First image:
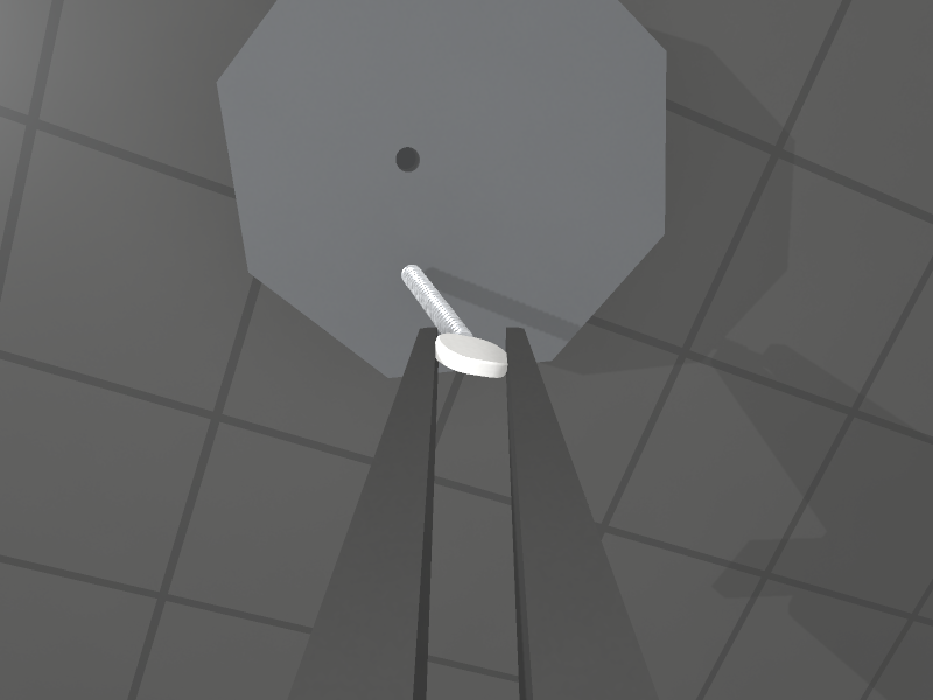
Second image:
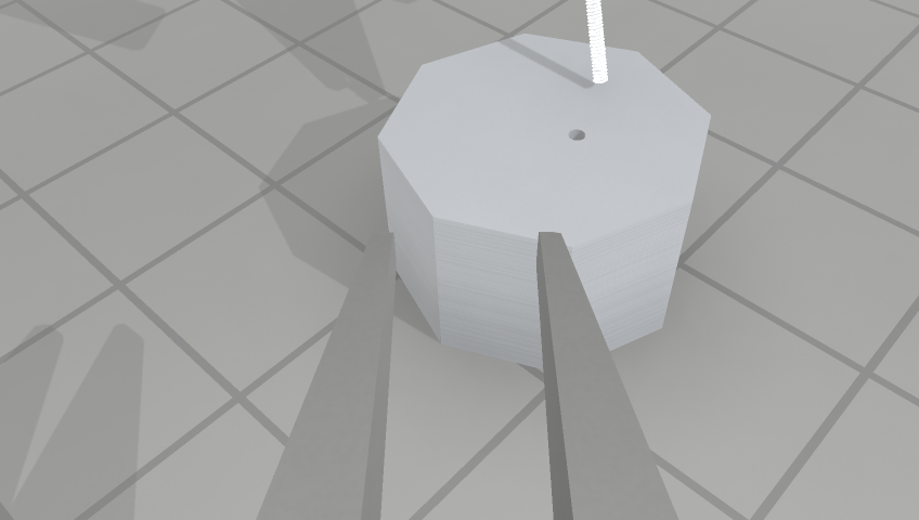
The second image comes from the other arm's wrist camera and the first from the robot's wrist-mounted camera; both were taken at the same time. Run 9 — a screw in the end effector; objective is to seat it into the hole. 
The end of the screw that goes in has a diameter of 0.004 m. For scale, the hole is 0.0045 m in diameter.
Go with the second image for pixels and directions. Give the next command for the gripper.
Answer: Tilt the screw's rear end 11.3° right and 16.6° closer to the camera, pivoting on its leading end. Shift the screw 4.7 mm left and 20.1 mm closer to the camera. Then slide it straight in.
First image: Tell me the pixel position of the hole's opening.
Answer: [407, 159]
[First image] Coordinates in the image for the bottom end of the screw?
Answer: [410, 273]
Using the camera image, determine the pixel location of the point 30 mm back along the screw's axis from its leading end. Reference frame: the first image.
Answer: [467, 349]
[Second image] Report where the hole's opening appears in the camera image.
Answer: [576, 134]
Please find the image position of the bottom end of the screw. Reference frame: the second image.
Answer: [600, 80]
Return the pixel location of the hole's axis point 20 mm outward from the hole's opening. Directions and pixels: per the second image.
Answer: [583, 69]
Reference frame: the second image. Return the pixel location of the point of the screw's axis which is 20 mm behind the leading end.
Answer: [593, 6]
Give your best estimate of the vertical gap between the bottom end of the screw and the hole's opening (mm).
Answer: 3.0 mm
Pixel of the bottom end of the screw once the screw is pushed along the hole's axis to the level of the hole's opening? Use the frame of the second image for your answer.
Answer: [599, 90]
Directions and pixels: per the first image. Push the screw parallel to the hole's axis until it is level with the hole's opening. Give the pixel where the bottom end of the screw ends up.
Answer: [410, 271]
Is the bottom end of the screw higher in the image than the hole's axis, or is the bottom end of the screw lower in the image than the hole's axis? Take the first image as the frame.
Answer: Lower
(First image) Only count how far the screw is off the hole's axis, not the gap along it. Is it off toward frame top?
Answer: No
